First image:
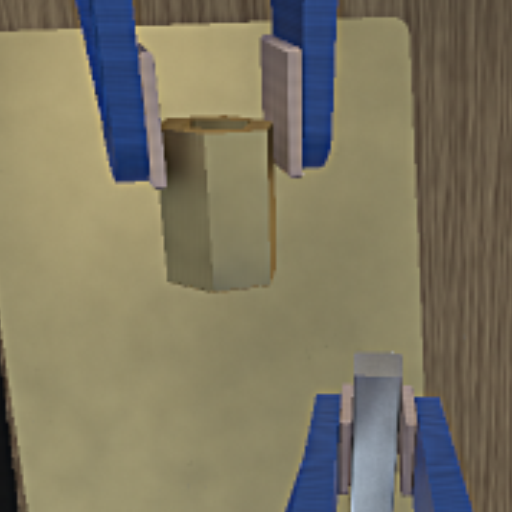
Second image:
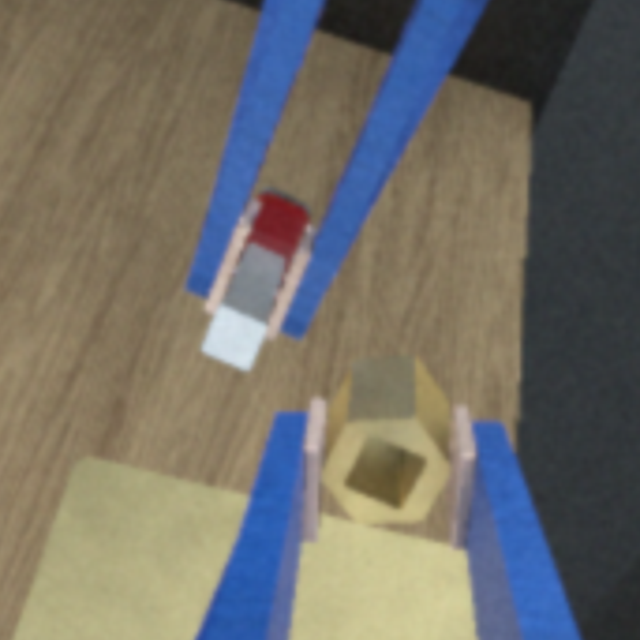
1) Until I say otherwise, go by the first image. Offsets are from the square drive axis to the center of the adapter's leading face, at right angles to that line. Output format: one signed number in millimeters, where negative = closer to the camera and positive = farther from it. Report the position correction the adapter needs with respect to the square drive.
5
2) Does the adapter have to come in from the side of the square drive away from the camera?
No
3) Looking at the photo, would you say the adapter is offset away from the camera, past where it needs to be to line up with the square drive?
No
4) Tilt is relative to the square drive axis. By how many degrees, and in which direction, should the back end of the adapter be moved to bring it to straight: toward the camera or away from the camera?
6°, toward the camera
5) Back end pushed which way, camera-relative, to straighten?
Toward the camera.
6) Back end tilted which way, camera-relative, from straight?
Away from the camera.
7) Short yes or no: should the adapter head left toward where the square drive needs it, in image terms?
No
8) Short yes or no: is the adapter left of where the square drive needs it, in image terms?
Yes
